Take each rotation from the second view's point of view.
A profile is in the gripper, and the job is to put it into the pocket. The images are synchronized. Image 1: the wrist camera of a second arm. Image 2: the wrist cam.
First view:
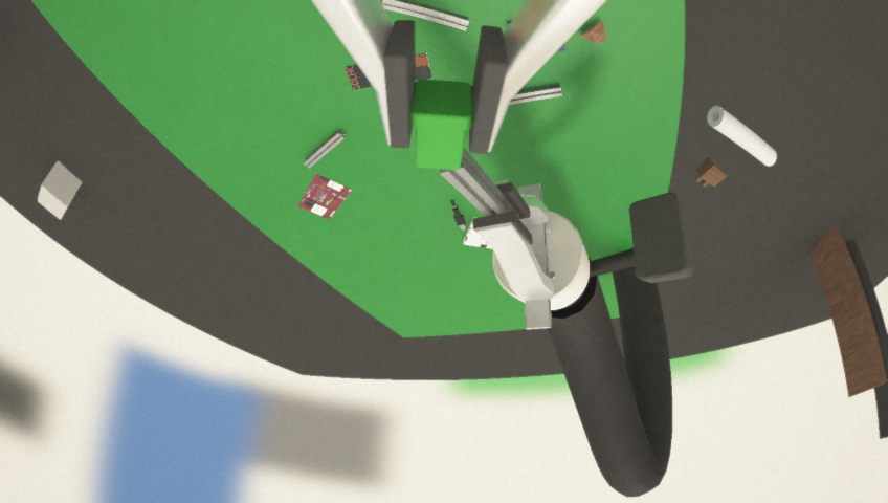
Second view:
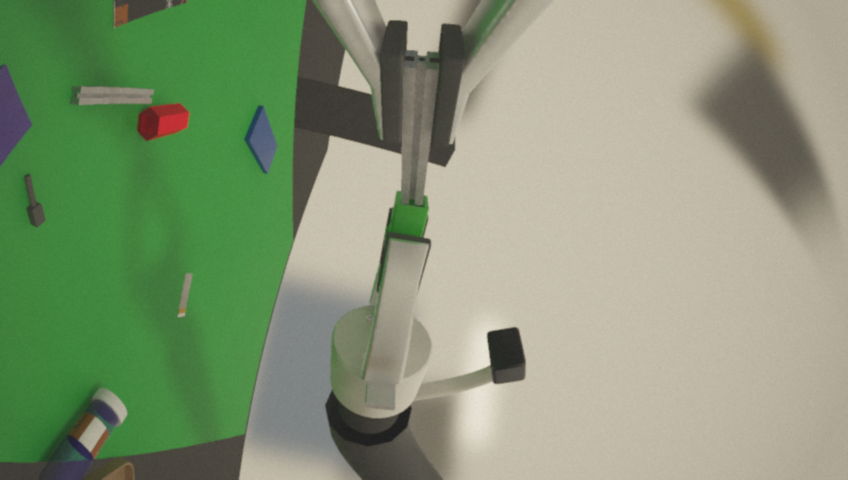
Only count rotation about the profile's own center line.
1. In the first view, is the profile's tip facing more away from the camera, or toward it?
Toward

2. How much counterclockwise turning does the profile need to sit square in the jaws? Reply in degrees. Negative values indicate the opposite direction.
0.0
